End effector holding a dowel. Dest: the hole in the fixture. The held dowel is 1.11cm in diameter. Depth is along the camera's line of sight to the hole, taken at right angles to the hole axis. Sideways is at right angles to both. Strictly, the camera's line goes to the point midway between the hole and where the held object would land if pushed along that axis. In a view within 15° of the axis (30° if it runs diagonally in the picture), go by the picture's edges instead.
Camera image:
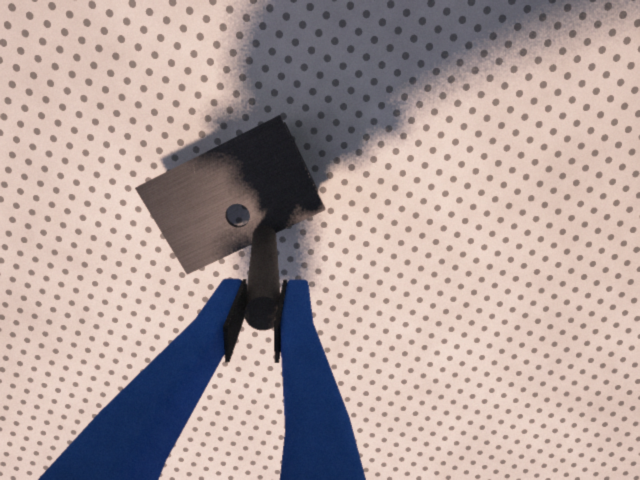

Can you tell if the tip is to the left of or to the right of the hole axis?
Right
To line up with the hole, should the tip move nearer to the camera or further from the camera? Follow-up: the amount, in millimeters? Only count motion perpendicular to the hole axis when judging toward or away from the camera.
Nearer, 2.3 mm
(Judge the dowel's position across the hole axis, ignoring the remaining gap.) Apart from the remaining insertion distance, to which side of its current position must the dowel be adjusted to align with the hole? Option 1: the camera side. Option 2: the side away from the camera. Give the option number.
1
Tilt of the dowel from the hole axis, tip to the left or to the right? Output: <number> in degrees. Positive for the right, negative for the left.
-6
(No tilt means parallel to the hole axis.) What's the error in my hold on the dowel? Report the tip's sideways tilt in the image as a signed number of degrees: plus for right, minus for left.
-6°
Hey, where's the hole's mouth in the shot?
(237, 215)
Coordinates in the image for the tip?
(264, 236)
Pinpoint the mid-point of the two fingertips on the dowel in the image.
(265, 294)
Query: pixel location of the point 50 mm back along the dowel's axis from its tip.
(263, 275)
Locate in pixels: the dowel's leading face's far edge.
(258, 246)
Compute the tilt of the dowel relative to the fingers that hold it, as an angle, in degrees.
7°
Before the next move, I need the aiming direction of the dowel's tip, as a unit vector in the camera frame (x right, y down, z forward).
[-0.11, -0.29, 0.95]
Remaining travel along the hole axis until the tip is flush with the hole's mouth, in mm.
0.8 mm
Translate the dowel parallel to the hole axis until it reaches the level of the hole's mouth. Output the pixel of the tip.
(264, 236)
